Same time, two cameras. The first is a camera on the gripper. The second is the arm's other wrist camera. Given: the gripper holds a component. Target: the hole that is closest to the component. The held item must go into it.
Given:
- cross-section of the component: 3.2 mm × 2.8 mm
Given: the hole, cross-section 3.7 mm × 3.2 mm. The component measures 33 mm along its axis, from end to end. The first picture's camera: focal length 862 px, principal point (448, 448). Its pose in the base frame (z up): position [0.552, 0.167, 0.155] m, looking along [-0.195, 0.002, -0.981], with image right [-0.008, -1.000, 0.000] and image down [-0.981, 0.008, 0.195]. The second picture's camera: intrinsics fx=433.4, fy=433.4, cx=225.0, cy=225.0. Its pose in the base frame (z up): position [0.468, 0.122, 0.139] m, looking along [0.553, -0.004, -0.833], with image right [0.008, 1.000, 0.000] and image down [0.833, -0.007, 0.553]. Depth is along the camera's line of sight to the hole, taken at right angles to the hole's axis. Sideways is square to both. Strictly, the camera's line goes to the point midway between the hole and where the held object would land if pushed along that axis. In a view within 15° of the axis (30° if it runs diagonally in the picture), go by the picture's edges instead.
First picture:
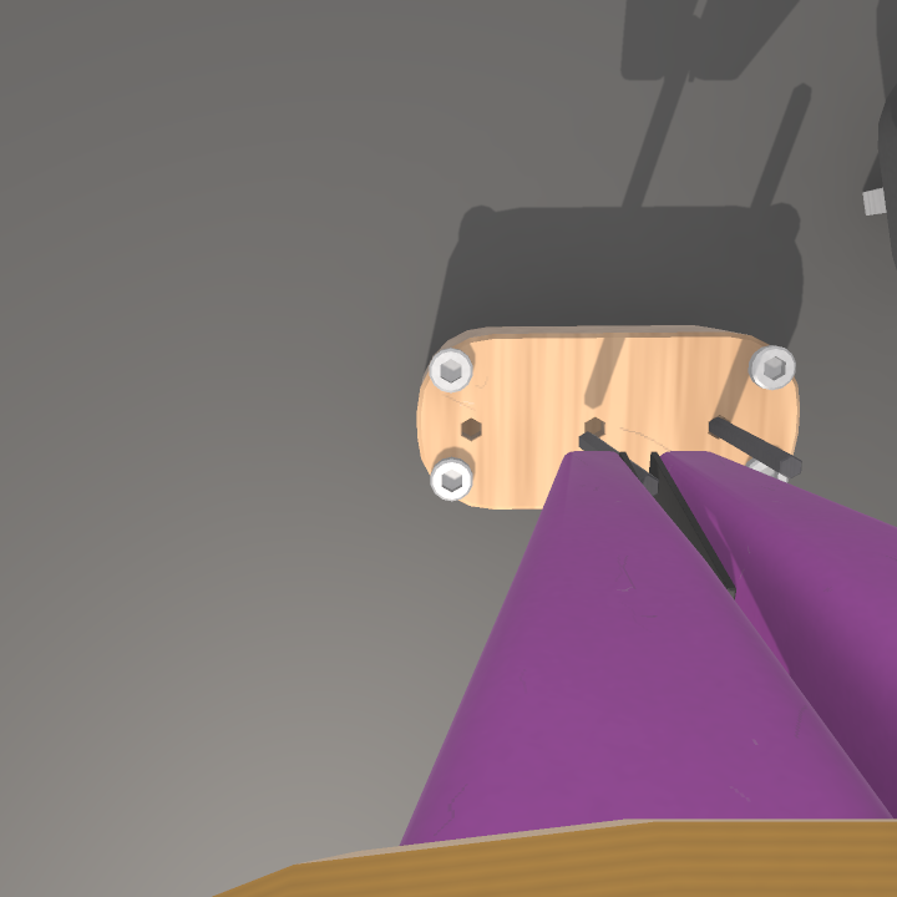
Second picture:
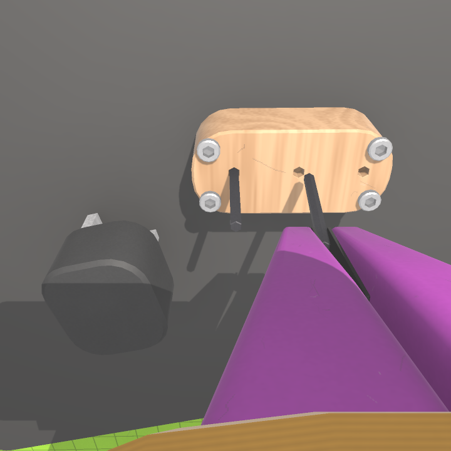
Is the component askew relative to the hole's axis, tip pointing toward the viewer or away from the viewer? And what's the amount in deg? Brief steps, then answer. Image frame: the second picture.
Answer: Tip at (308, 177)
30 mm back along its center line: (322, 238)
If it were straight, that would be at (329, 236)
The difference has a component of 0.6 px away from the viewer
At about 3.39 px/mm, that's 0.6 / 3.39 = 0.2 mm
Its rear end leans asin(0.2 / 30) = 0° that way
Answer: 0 degrees
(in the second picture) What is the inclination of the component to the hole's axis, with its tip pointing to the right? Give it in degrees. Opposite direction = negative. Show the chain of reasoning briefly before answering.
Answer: Tip at (308, 177)
30 mm back along its center line: (322, 238)
If it were straight, that would be at (329, 236)
The difference has a component of 7.6 px to the left
At about 4.33 px/mm, that's 7.6 / 4.33 = 1.8 mm
Its rear end leans asin(1.8 / 30) = 3° that way, so its tip points to the right
Answer: 3
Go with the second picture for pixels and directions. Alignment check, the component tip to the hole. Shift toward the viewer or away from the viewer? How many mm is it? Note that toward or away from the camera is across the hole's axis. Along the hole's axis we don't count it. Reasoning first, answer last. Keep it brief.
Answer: The second picture: tip at (308, 177), hole at (298, 172)
The first picture: tip at (587, 441), hole at (595, 428)
Let g be the gap along the axis, d the offset away from the second picture's camera, and s the offset to the right in the second picture
s ≈ 2.3 mm
In the second picture it looks 2.3 mm out along the axis: 0.47 g + 0.88 d - 0.02 s = 2.3
In the first picture it looks 0.6 mm out along the axis: 0.24 g - 0.89 d - 0.38 s = 0.6
Solving: g = 5.4 mm, d = -0.2 mm
Answer: 0.2 mm away
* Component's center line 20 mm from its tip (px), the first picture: (619, 465)
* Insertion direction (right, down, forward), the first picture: [0.00, -0.20, 0.98]
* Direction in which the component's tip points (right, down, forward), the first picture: [-0.05, -0.17, 0.98]
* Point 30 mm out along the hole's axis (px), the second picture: (315, 227)
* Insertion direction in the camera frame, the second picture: [0.00, -0.55, 0.83]
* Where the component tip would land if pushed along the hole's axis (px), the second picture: (305, 169)
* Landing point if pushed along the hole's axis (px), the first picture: (582, 434)
